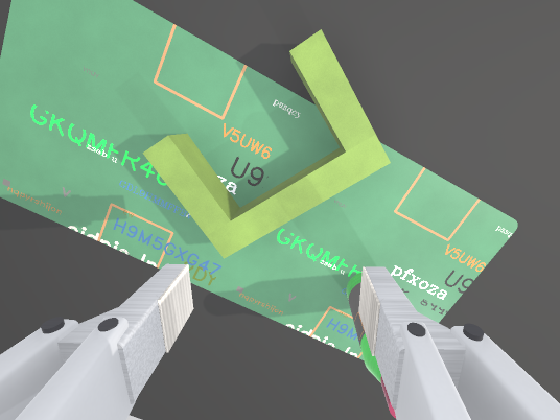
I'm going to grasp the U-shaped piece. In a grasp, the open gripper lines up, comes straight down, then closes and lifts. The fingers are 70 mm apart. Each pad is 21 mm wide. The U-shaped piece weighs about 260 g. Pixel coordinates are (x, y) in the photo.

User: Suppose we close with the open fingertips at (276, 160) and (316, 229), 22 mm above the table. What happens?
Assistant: It's held firmly, and lifts cleanly.
